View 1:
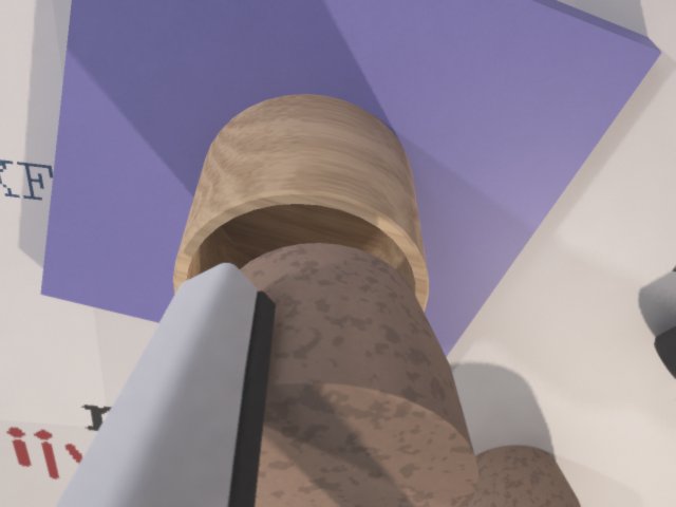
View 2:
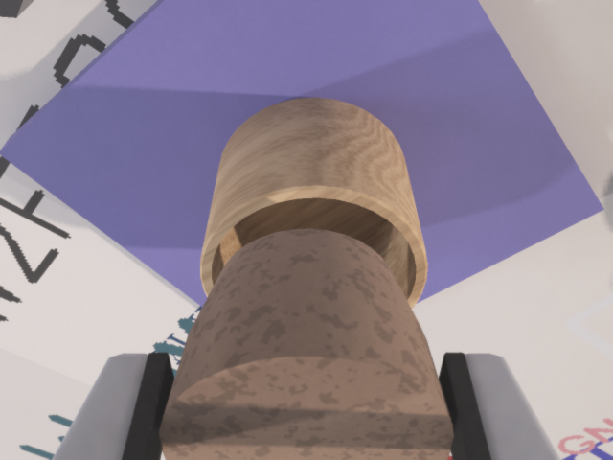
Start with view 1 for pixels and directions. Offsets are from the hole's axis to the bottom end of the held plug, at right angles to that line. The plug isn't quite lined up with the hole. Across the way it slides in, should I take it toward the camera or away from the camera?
away
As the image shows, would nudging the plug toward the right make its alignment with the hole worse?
Yes
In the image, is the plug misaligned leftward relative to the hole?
No
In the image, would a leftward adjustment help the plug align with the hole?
Yes
